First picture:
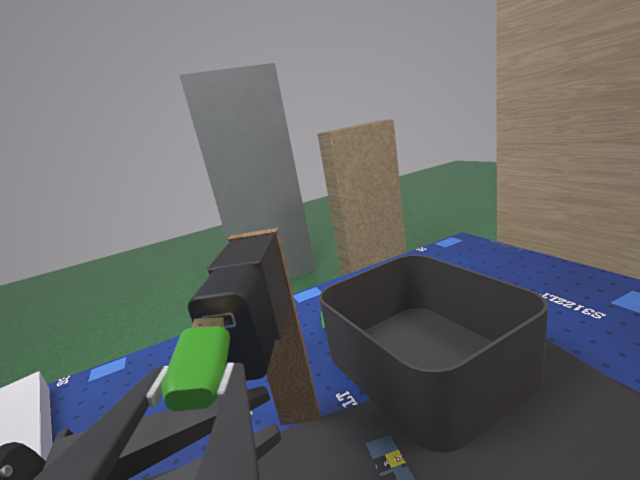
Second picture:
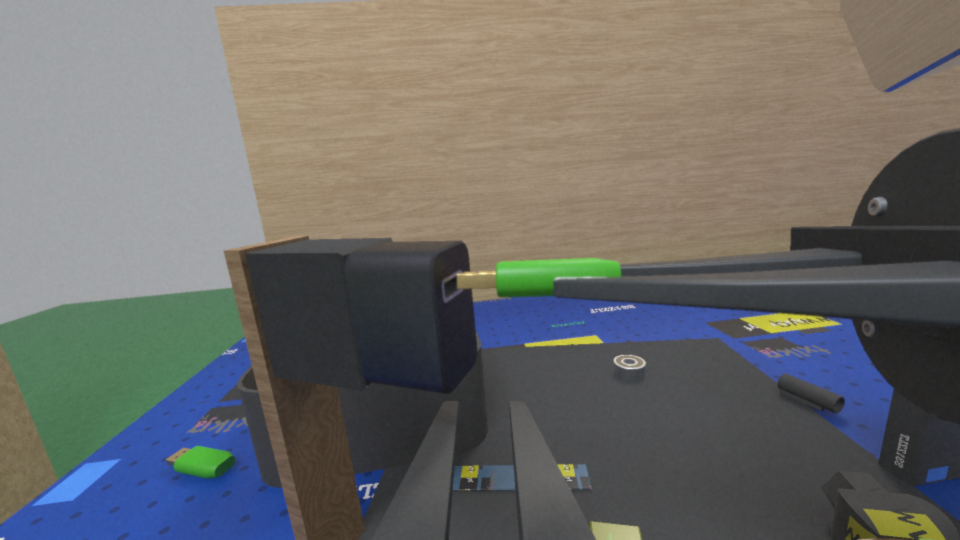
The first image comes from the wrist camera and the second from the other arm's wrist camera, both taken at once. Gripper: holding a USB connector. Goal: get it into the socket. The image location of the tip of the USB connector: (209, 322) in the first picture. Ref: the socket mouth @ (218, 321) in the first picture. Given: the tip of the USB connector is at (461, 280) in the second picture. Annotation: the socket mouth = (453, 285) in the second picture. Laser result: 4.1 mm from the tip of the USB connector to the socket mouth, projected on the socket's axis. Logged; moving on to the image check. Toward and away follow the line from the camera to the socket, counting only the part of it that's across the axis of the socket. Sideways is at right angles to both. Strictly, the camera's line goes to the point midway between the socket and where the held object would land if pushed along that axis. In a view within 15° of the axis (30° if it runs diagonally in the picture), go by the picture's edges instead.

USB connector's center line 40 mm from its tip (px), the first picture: (192, 386)
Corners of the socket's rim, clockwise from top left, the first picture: (203, 318), (231, 314), (234, 324), (206, 328)
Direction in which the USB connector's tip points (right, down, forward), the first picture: [-0.16, -0.32, 0.93]
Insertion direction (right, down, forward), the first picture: [0.05, -0.36, 0.93]
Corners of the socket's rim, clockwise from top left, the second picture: (443, 283), (460, 272), (462, 287), (445, 299)
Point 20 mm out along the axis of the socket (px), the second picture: (512, 287)
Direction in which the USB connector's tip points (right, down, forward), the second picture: [-0.98, 0.04, 0.17]
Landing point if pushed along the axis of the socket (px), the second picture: (449, 280)
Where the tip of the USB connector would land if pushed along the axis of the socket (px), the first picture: (212, 317)
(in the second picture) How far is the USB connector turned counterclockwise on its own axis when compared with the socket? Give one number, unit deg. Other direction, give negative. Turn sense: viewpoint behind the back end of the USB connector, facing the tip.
-12
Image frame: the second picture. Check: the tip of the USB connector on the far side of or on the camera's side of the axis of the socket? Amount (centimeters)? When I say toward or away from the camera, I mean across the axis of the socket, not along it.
Camera's side, 0.28 cm
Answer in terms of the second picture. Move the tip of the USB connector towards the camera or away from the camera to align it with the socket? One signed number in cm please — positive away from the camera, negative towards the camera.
0.28
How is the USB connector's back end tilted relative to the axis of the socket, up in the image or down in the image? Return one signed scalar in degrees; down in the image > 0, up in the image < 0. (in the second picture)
-3
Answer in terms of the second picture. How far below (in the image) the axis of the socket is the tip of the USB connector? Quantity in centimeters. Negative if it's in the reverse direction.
-0.18
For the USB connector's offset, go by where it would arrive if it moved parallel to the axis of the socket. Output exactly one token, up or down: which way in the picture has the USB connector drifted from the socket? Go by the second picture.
up
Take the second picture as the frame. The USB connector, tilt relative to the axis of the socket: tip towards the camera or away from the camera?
Towards
